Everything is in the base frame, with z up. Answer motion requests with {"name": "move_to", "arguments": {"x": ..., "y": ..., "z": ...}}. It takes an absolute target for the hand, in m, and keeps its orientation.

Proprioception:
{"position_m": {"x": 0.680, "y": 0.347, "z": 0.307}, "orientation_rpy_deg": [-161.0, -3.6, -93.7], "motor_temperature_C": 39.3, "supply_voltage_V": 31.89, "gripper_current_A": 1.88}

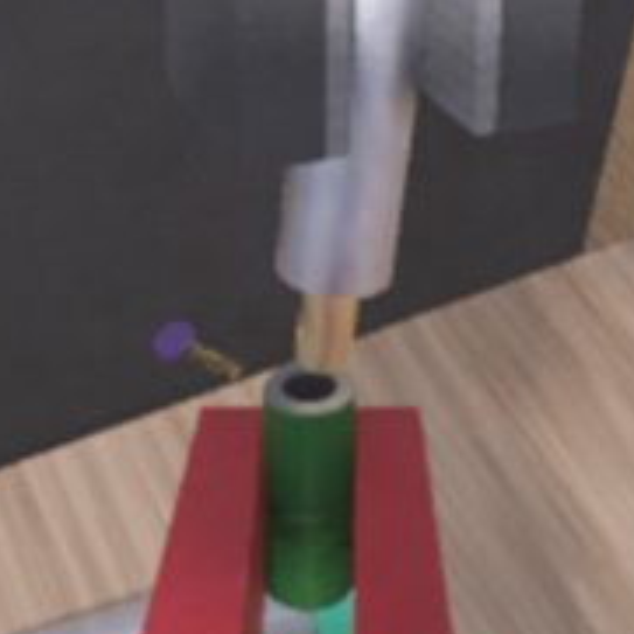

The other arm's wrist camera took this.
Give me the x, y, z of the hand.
{"x": 0.680, "y": 0.347, "z": 0.307}
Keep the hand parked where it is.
{"name": "move_to", "arguments": {"x": 0.680, "y": 0.347, "z": 0.307}}
